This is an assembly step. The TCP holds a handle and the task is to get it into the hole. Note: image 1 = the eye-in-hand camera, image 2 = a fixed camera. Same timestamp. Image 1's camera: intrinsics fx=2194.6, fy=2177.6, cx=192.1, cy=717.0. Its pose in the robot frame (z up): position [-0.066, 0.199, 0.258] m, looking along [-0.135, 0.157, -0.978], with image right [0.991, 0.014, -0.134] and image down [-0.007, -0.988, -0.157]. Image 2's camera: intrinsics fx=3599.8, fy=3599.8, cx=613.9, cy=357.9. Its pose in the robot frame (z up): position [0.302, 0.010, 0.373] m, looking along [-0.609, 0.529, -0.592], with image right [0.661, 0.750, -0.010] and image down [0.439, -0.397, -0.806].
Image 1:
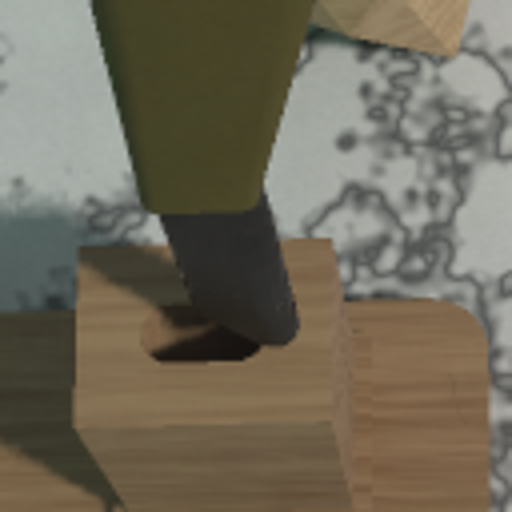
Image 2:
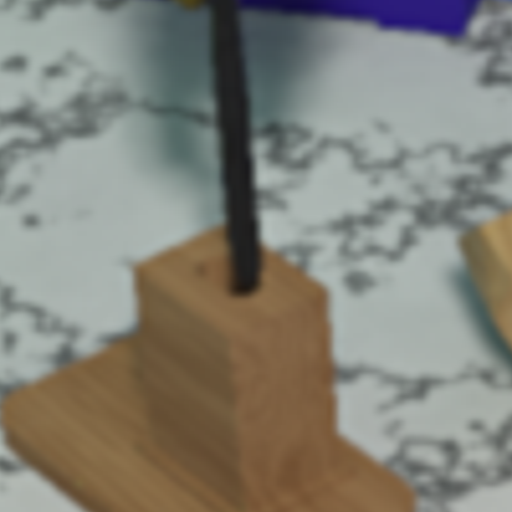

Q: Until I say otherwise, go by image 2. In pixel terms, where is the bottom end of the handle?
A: (246, 276)
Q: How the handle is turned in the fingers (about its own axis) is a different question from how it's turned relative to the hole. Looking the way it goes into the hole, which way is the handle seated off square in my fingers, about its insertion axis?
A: Clockwise
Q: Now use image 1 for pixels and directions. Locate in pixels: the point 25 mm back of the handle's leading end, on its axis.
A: (219, 231)
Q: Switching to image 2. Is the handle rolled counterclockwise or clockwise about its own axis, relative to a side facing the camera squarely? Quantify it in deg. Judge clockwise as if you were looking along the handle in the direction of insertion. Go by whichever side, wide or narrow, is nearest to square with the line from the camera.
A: Can't tell exactly from this view: probably between 12.0° clockwise and 18.0° counterclockwise. A closer look or another angle would help.
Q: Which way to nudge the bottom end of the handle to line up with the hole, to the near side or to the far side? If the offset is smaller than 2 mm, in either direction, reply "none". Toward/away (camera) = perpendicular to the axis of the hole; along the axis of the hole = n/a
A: Far side
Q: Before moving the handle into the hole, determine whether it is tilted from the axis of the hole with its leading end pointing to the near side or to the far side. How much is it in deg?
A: 0.0°
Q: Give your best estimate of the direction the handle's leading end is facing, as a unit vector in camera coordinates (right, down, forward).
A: [0.01, 0.81, 0.59]
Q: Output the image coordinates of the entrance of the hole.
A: (229, 276)
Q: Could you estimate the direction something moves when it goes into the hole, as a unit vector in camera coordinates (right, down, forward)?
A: [0.01, 0.81, 0.59]
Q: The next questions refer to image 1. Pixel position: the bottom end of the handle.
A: (249, 323)
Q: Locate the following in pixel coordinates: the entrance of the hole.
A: (203, 332)
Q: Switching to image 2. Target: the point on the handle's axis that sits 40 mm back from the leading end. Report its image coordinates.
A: (228, 61)
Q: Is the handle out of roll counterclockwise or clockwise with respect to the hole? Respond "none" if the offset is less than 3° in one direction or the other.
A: Clockwise
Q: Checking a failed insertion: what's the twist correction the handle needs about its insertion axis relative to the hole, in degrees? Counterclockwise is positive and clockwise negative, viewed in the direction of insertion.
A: 27.9°
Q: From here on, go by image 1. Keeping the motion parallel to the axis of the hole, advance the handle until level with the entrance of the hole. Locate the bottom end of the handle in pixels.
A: (252, 332)
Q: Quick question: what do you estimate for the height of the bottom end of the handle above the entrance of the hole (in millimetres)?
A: 3 mm
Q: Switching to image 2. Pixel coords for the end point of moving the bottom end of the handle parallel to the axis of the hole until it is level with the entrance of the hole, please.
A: (248, 290)
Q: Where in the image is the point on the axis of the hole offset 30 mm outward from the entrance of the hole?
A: (215, 118)
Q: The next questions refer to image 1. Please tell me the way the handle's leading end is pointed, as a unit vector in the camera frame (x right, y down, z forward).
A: [0.13, 0.16, 0.98]
